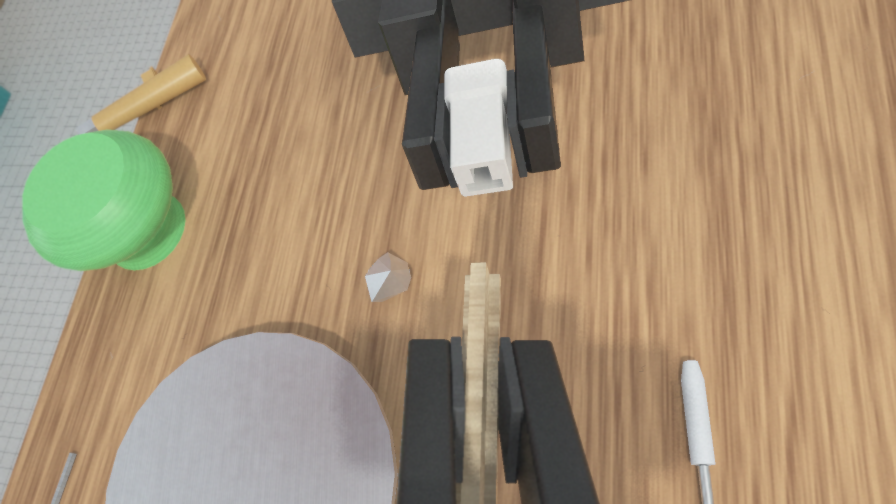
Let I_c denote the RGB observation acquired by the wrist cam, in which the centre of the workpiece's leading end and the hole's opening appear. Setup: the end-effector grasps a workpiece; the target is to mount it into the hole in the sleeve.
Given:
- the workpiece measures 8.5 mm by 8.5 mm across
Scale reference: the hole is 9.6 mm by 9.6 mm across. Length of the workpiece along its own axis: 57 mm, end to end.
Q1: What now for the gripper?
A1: Tilt the workpiece's back end 3.3° to the right, pivoting on its tip. Turn it 3.1° anticlockwise, as seen from its back end. Shift the workpiece 1 mm to the right and 1 mm toward the viewer. Then slide it straight in.
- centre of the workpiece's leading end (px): (481, 270)
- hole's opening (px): (482, 178)
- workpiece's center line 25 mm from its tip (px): (477, 370)
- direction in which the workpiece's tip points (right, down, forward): [0.06, -0.87, 0.50]
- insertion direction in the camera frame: [0.00, -0.86, 0.51]
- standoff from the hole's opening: 26 mm
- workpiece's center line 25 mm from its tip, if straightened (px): (484, 370)
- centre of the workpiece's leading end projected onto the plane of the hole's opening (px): (478, 181)
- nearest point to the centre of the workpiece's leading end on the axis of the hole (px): (485, 267)
